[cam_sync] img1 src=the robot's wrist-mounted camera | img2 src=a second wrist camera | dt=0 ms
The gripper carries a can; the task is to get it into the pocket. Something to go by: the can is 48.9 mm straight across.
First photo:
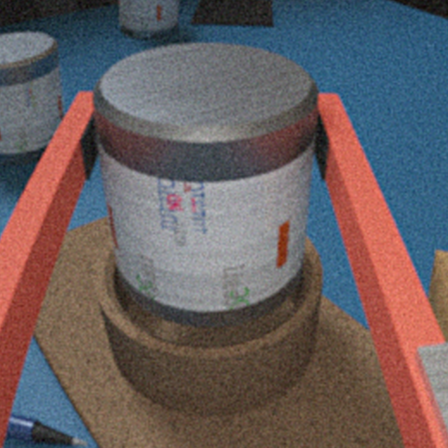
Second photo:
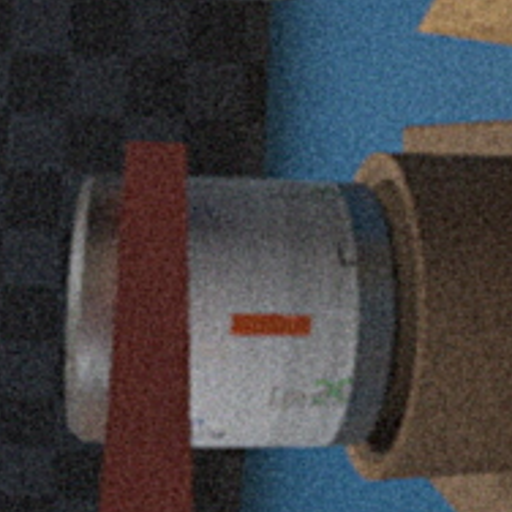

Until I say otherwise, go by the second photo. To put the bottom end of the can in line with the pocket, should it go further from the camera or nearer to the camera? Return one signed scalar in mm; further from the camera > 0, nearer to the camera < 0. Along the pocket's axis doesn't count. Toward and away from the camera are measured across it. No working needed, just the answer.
0.5

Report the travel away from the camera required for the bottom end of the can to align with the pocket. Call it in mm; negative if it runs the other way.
0.5
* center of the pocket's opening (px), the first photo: (207, 266)
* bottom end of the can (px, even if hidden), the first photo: (210, 262)
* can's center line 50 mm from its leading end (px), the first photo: (205, 88)
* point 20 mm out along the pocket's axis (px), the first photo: (205, 206)
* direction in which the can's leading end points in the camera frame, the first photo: [-0.08, 0.89, 0.45]
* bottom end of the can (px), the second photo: (364, 313)
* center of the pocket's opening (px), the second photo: (369, 316)
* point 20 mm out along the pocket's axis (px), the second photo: (264, 315)
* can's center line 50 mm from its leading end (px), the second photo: (93, 306)
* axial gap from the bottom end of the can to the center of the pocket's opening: 1.2 mm
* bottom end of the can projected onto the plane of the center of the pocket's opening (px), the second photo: (370, 313)
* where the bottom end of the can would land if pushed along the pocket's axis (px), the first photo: (210, 266)

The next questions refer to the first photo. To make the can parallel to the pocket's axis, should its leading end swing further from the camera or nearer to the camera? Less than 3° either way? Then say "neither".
neither
